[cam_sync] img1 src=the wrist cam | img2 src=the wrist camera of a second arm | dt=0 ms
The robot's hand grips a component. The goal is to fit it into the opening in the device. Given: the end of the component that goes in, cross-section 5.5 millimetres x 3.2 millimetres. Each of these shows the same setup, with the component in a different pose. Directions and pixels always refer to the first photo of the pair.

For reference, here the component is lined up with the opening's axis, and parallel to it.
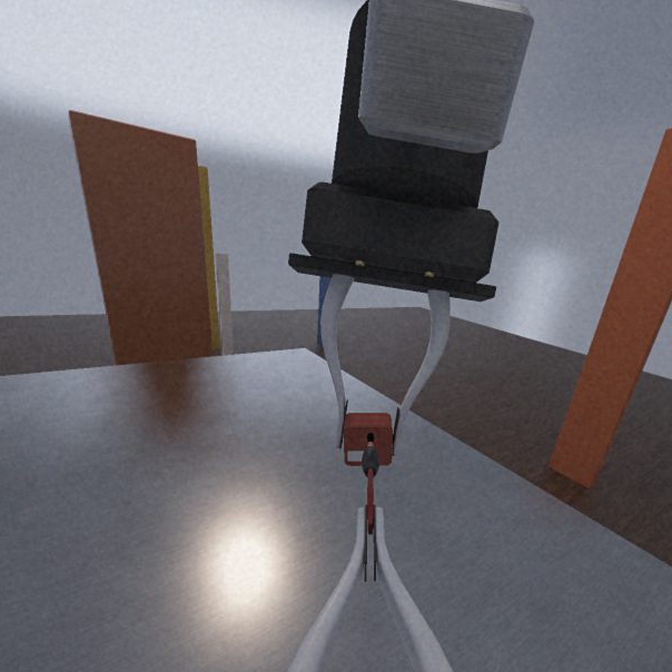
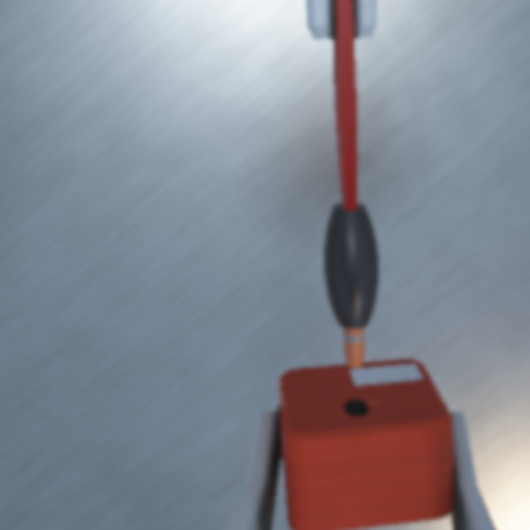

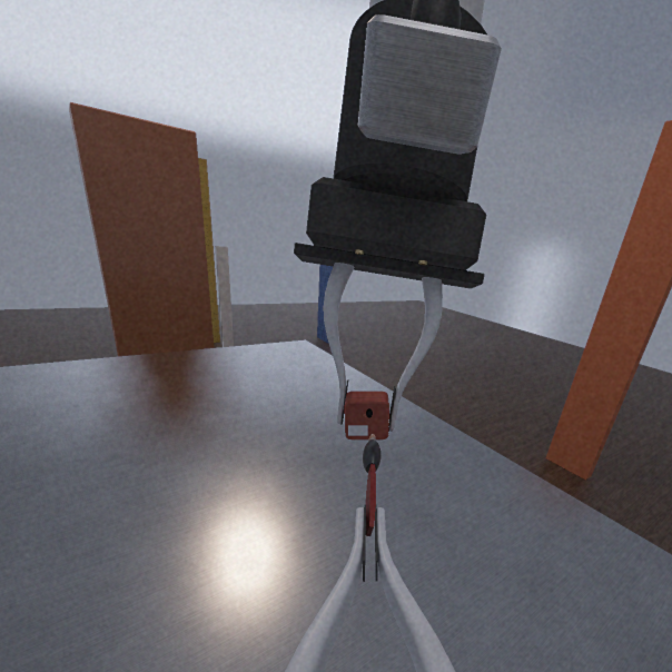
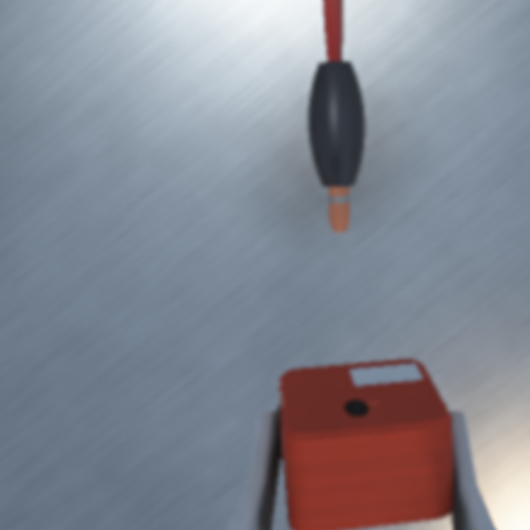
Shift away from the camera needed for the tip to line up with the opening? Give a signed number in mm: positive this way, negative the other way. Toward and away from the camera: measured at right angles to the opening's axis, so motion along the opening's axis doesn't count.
0.8

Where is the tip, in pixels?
[372, 436]

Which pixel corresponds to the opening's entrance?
[369, 413]

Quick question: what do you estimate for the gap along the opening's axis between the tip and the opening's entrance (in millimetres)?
29.0

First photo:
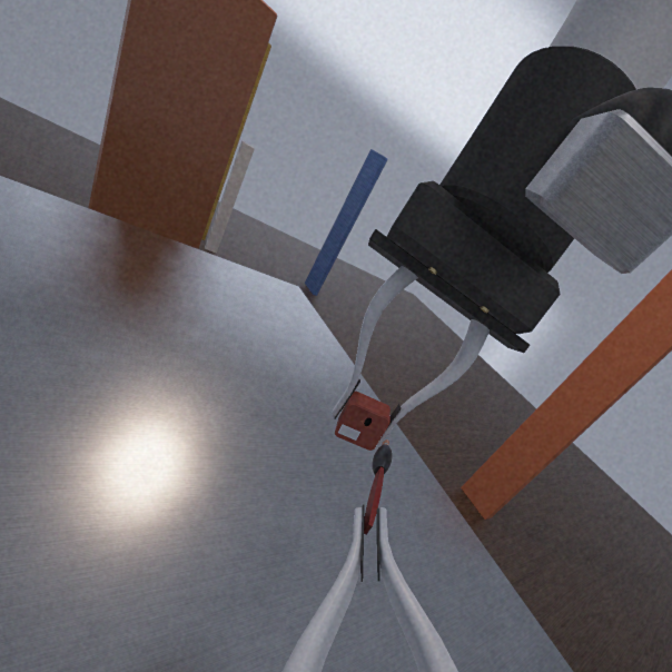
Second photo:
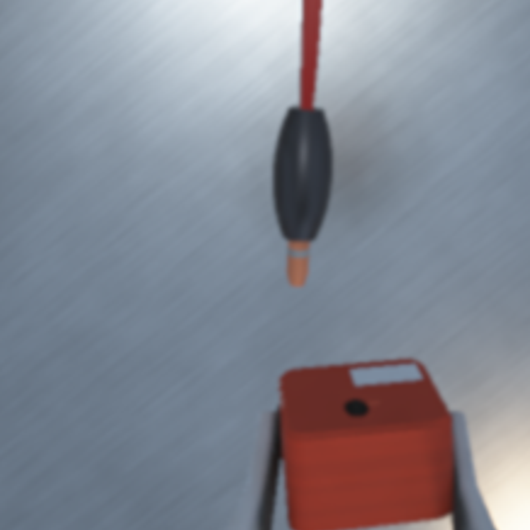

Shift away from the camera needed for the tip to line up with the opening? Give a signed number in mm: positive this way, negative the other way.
2.7

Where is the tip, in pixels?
[385, 442]

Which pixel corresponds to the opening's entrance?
[367, 422]

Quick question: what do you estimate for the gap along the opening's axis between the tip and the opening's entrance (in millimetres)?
23.1

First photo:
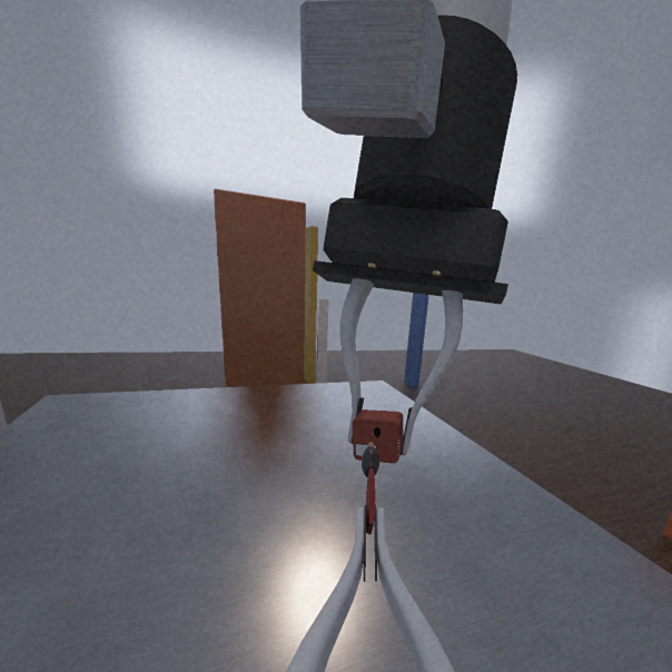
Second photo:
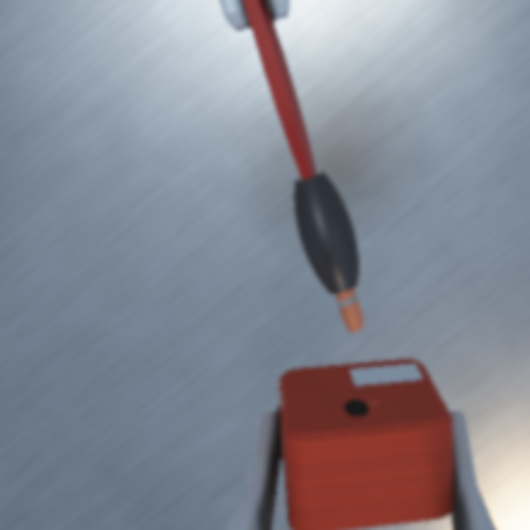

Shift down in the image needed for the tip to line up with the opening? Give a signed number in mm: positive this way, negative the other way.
-2.1

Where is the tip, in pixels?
[370, 444]

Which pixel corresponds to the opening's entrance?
[377, 432]

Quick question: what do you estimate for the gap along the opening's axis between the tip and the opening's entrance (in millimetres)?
12.3
